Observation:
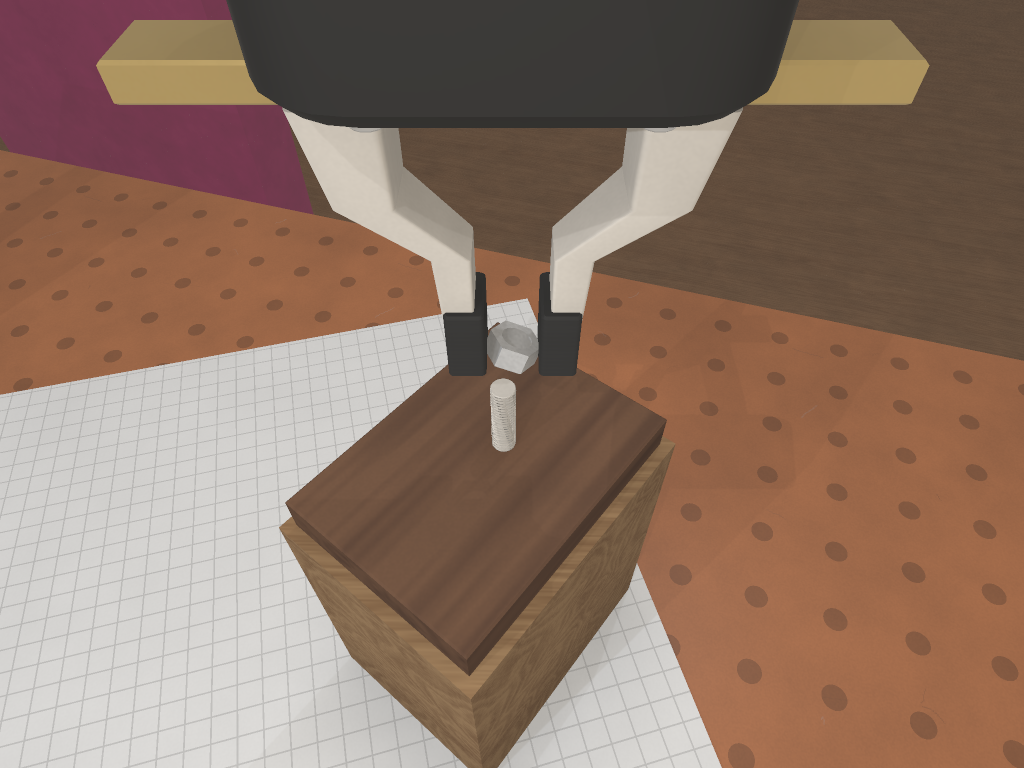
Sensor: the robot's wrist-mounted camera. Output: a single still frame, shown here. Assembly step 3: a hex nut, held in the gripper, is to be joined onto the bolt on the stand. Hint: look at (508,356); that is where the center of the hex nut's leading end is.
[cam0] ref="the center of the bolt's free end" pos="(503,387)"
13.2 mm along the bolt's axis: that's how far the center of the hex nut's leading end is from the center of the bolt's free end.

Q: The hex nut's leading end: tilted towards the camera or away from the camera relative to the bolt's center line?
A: Towards

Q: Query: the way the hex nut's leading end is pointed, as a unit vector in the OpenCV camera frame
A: [-0.33, 0.71, 0.62]

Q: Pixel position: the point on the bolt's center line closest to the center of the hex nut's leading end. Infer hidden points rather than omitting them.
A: (502,347)

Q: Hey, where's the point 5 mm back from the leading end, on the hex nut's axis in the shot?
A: (516,338)

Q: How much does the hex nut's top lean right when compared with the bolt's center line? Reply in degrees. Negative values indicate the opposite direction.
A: +19

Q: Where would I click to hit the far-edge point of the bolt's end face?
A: (502,378)

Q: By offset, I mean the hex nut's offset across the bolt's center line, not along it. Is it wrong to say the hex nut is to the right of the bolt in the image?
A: No

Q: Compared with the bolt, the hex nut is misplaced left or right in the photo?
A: Right

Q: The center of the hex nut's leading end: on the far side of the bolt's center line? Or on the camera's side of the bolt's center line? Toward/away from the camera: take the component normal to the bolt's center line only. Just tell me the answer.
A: Camera's side

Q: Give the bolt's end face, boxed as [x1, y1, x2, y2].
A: [490, 378, 515, 397]

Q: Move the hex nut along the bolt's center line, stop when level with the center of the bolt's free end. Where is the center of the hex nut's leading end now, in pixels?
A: (508,397)
